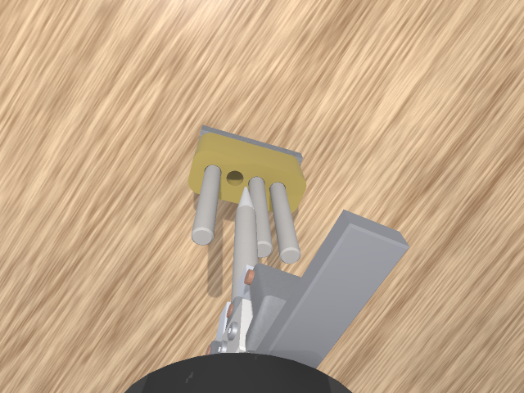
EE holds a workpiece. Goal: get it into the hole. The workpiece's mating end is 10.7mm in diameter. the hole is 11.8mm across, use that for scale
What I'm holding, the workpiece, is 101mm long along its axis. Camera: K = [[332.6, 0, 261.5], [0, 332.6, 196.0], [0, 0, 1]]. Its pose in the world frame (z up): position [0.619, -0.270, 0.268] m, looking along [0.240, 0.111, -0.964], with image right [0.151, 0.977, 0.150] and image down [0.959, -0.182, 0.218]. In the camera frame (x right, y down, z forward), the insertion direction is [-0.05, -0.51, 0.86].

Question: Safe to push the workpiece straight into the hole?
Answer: No. Move the workpiece 7 mm left and 5 mm away from the camera. Then slide it straight in.
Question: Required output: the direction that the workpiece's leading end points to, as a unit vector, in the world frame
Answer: [-0.27, 0.15, -0.95]
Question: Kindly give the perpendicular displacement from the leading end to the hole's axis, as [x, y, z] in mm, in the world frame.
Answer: [3.8, -7.7, -2.2]
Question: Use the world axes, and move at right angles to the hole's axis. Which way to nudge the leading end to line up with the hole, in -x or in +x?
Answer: +x
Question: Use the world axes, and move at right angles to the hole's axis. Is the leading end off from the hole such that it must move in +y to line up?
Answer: No
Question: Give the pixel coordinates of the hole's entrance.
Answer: (235, 178)
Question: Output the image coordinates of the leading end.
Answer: (245, 188)
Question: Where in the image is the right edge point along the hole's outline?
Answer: (243, 178)
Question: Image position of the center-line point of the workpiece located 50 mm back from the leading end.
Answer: (245, 236)
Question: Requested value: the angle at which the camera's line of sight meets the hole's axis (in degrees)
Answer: 27.5°
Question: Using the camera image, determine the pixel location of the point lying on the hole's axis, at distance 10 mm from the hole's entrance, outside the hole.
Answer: (234, 185)
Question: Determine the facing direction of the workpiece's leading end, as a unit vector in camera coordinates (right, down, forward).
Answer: [-0.04, -0.49, 0.87]
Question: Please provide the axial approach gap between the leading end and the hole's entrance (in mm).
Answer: 23 mm
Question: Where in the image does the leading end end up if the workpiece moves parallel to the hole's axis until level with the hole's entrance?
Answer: (245, 171)
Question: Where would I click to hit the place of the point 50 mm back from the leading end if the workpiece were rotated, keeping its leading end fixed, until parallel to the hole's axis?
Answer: (247, 237)
